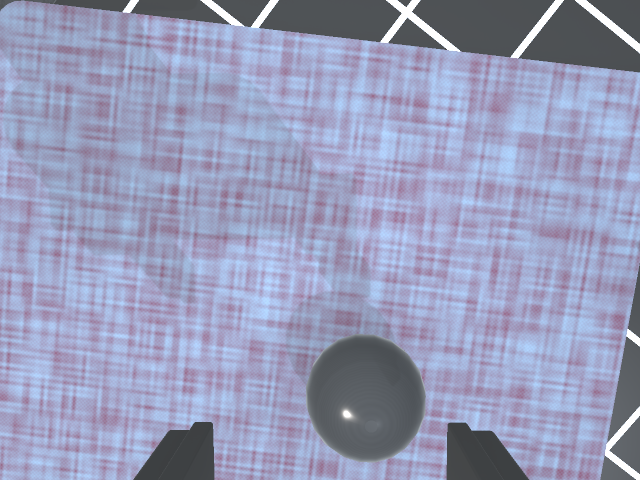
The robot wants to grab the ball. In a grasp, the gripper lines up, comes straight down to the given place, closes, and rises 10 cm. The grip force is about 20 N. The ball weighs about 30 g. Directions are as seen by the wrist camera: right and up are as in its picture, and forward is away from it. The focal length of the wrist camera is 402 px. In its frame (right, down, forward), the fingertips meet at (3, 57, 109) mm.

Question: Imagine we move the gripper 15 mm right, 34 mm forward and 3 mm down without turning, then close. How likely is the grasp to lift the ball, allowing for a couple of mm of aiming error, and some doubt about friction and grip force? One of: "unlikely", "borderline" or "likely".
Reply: borderline

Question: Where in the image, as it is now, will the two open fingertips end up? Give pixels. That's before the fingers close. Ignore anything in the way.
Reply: (280, 411) and (458, 411)
